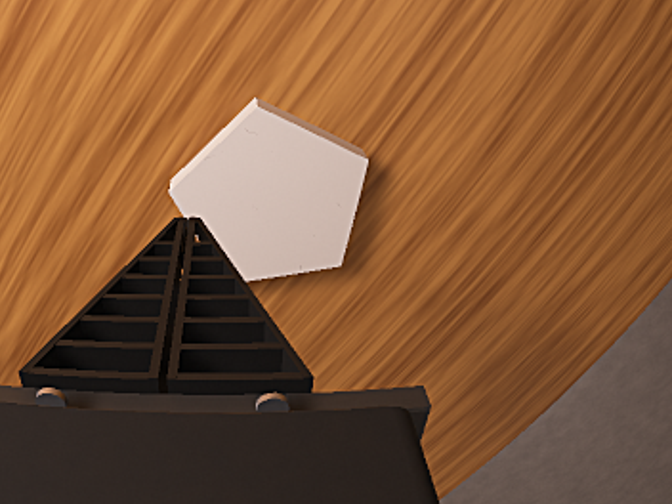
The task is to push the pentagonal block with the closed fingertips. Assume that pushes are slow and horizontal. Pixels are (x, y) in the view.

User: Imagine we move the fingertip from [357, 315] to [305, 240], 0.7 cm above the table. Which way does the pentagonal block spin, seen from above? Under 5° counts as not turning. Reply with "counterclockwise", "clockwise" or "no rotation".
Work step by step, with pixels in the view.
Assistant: In the view, it goes mostly up.
The center of mass is at [272, 199].
The push's line passes through the center of mass.
Pushing up, through the center of mass, slides it with almost no turn.
Answer: no rotation
